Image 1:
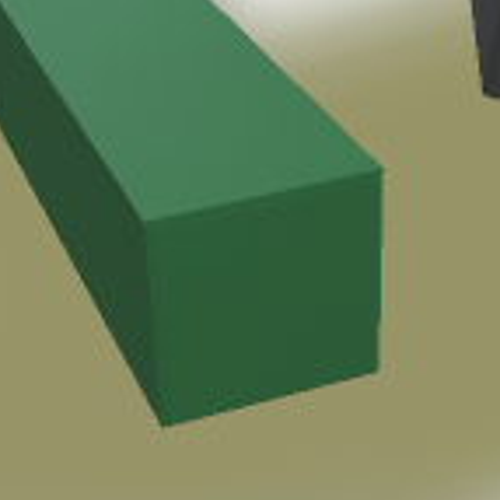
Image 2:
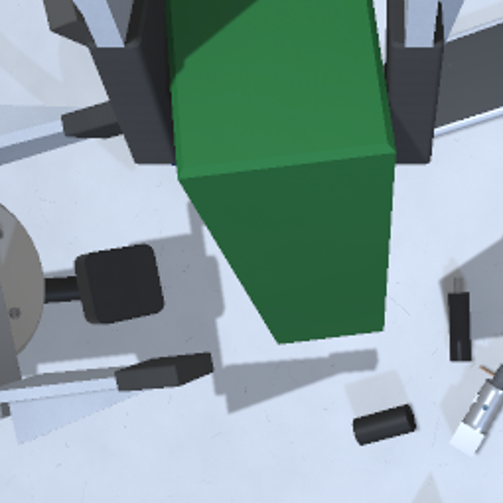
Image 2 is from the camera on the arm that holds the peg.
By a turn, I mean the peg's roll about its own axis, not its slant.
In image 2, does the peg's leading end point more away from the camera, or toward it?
Away

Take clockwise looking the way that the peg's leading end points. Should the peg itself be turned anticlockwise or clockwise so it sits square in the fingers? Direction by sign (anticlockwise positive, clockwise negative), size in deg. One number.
-7.3
